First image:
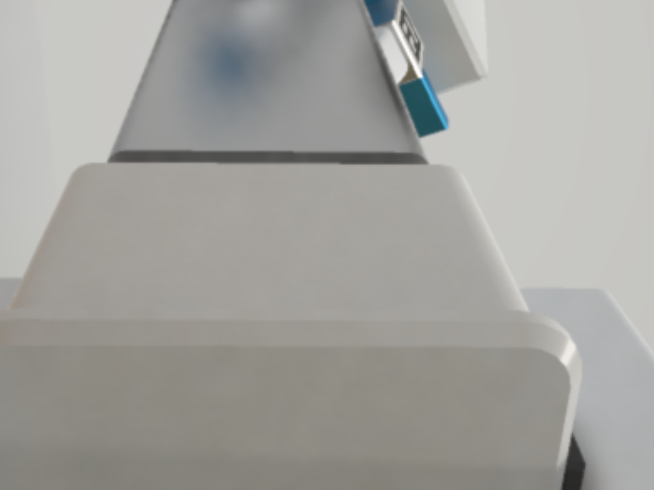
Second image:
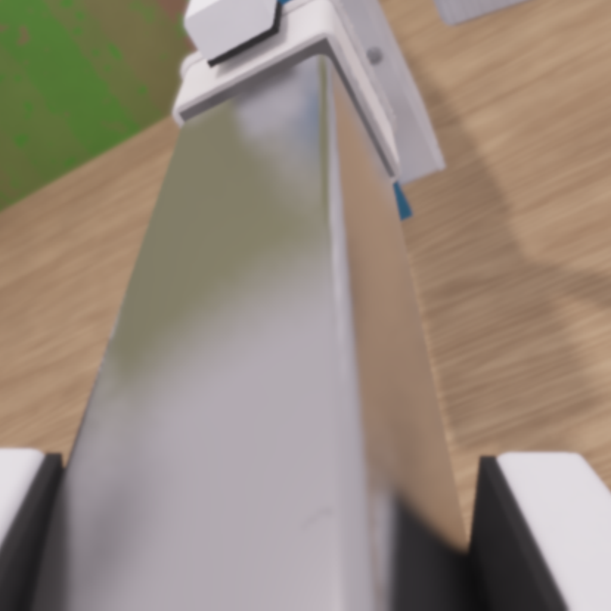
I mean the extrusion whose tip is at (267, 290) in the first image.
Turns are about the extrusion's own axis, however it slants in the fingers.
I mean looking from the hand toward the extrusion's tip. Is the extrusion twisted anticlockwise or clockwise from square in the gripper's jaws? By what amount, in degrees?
anticlockwise, 29°

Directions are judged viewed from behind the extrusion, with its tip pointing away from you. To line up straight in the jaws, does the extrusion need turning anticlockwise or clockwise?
clockwise

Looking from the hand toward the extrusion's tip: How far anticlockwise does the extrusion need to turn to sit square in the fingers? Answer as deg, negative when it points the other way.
-29
